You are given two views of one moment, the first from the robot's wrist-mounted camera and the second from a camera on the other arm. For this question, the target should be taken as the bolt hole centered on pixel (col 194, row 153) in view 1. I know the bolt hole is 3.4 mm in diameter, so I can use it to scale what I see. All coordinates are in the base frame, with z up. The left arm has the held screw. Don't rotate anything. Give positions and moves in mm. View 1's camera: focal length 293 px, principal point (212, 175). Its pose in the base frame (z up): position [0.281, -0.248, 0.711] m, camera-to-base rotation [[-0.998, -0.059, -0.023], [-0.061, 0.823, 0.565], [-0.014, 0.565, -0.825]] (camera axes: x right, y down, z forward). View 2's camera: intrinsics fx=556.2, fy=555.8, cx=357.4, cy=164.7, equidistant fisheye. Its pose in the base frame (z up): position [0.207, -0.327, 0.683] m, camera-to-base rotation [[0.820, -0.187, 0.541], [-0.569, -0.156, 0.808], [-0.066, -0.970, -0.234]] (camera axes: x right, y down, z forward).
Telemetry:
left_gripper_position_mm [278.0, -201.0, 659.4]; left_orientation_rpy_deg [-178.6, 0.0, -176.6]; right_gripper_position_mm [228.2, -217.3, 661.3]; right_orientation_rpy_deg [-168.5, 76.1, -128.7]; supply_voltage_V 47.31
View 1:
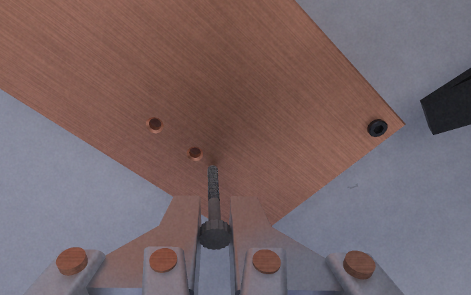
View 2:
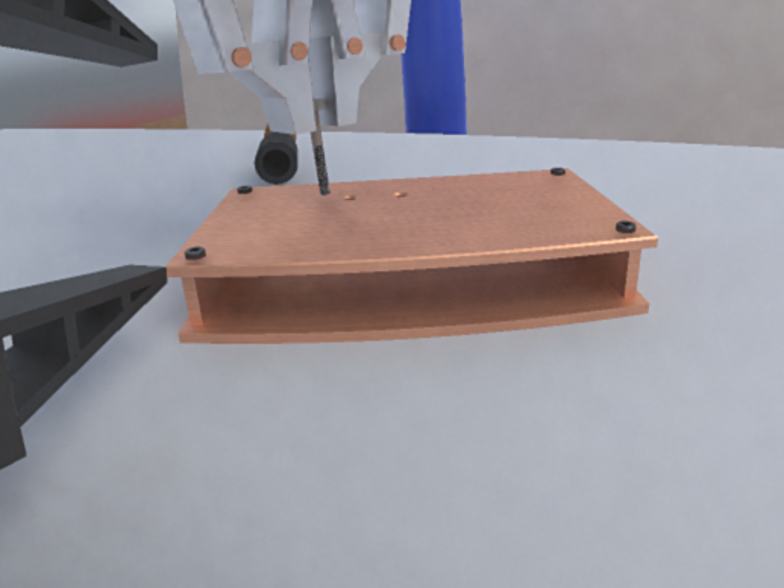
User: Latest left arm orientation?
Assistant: [-178.6, 0.0, -176.6]
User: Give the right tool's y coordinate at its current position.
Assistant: -217.3 mm
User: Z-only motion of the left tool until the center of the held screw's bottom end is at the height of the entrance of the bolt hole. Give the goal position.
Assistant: [278.0, -201.0, 658.1]
